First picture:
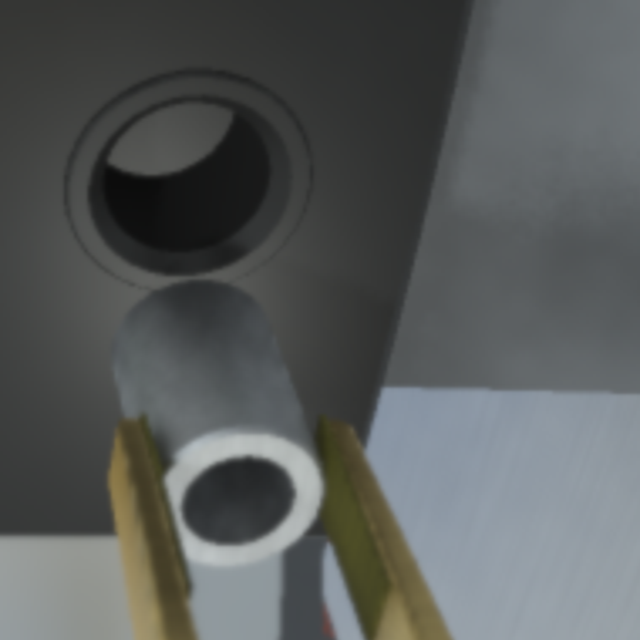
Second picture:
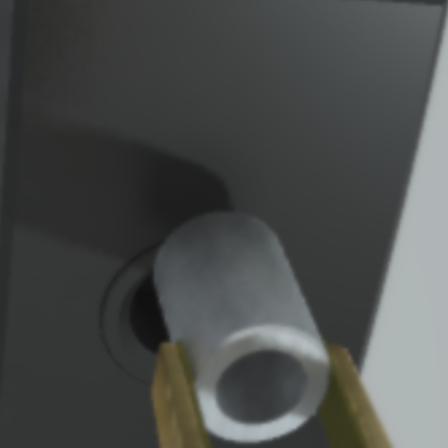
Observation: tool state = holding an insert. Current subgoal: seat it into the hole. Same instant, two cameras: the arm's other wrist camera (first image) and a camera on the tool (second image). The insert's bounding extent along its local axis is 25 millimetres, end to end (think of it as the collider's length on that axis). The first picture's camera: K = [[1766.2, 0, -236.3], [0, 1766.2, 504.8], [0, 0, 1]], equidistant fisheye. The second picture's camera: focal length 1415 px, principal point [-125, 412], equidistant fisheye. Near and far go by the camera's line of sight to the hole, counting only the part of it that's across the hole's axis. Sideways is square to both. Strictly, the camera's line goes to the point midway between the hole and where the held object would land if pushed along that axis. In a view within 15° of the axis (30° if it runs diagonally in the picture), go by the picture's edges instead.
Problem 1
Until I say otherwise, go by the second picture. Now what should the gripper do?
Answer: Move the insert 5.2 mm left and 13.5 mm farther from the camera. Then guide it straight in.
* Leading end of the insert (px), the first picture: [191, 348]
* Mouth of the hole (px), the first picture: [191, 188]
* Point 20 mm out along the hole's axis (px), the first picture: [231, 292]
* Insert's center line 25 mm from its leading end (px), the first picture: [238, 499]
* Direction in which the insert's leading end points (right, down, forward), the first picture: [0.01, -0.65, 0.76]
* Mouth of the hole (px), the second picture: [194, 317]
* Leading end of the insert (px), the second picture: [218, 267]
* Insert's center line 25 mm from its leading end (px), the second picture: [260, 386]
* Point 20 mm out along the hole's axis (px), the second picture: [221, 407]
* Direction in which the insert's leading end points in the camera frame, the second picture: [-0.01, -0.64, 0.77]
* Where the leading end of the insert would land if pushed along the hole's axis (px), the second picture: [206, 231]
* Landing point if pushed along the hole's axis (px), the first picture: [176, 302]
